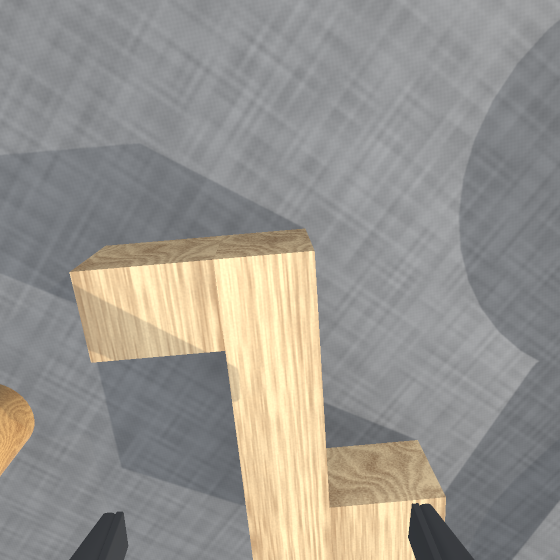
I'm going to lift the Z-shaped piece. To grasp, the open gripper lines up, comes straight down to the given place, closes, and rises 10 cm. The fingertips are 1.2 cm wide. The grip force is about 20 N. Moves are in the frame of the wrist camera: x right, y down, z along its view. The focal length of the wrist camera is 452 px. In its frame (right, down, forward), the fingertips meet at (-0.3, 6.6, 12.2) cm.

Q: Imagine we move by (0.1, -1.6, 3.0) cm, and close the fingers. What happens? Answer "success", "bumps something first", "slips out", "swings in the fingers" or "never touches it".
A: success

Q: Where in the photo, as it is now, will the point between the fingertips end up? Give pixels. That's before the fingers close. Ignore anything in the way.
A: (275, 428)

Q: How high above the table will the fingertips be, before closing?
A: 2.5 cm
